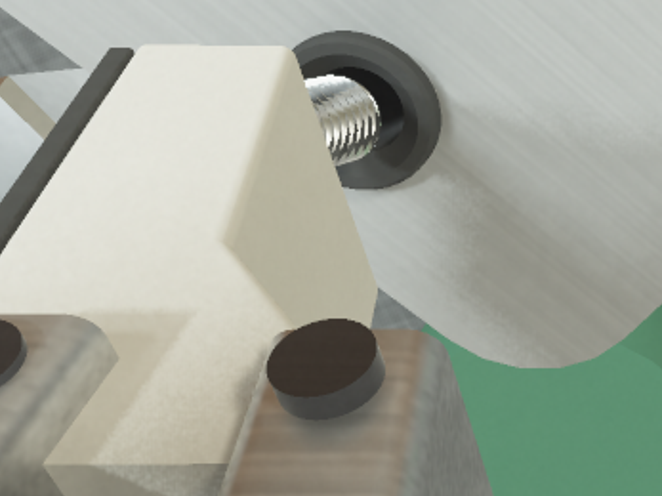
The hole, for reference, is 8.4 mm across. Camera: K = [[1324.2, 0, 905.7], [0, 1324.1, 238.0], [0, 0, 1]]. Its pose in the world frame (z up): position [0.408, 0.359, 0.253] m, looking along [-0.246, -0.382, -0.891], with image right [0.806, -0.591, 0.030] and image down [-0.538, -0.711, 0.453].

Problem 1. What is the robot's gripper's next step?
Swing the held part's back end 7° to the right and 16° toward the bottom of the picture, pivoting on its leading end. Shift the held part 0.7 mm toward the bottom of the picture. Then slide it straight in.
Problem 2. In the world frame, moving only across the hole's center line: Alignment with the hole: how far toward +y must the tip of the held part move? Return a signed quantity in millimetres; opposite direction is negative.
-0.5
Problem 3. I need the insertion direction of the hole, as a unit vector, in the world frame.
[0.00, 0.00, -1.00]
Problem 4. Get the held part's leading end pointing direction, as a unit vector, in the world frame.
[-0.06, -0.29, -0.95]
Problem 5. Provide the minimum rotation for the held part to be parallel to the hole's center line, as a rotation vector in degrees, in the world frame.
[17, -3, 0]
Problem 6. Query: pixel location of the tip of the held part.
[341, 119]
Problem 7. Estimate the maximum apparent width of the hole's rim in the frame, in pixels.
99
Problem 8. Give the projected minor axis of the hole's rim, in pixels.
80
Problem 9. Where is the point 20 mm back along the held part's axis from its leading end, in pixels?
[203, 148]
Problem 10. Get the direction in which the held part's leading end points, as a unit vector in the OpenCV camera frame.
[0.10, -0.20, 0.98]
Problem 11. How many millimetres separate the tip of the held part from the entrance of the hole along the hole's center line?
2.3 mm
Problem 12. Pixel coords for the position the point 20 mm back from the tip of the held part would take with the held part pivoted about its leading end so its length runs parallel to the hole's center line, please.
[248, 217]
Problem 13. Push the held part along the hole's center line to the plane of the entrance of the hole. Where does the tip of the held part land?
[350, 109]
